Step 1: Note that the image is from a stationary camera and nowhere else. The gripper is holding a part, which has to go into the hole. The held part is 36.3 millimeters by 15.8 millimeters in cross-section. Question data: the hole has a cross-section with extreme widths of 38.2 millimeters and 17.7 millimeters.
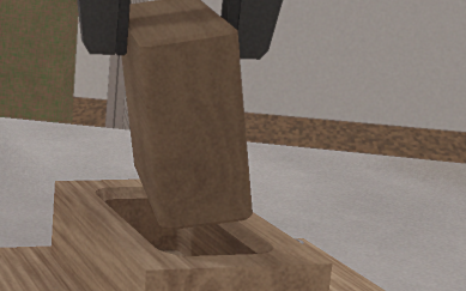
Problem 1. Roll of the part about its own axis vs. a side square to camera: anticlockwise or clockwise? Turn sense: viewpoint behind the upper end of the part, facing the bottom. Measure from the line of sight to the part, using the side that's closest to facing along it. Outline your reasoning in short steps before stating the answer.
Across its bottom, its midline runs from (150, 195) to (227, 185)
Square to the camera, that would run from (149, 193) to (228, 187)
So it's rolled about 8° anticlockwise
Answer: anticlockwise

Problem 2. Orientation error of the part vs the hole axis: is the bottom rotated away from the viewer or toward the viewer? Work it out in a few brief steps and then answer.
If it were straight, the part would be seen about 74° from end-on
It's seen about 69° from end-on
Its upper end leans 74 - 69 = 5° toward the viewer, so its bottom points away from the viewer
Answer: away

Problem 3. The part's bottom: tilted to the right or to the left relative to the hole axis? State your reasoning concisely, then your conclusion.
Bottom at (188, 190)
30 mm back along its center line: (172, 35)
If it were straight, that would be at (203, 31)
The difference has a component of 29.7 px to the left
At about 5.75 px/mm, that's 29.7 / 5.75 = 5.2 mm
Its upper end leans asin(5.2 / 30) = 10° that way, so its bottom points to the right
Answer: right

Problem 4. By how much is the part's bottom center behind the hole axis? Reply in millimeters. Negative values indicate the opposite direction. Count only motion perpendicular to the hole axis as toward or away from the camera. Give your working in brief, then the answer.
Bottom at (188, 190), hole at (177, 217)
Gap along the axis ≈ 6.5 mm
Pushed straight in, it lands at (185, 223)
Its miss has a component of 5.5 px toward the viewer
Scale that way ≈ 1.55 px/mm
Offset = 5.5 / 1.55 = 3.5 mm
Answer: -3.5

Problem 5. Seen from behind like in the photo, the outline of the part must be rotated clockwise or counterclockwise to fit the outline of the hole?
counterclockwise

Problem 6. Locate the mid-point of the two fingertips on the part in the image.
(172, 55)
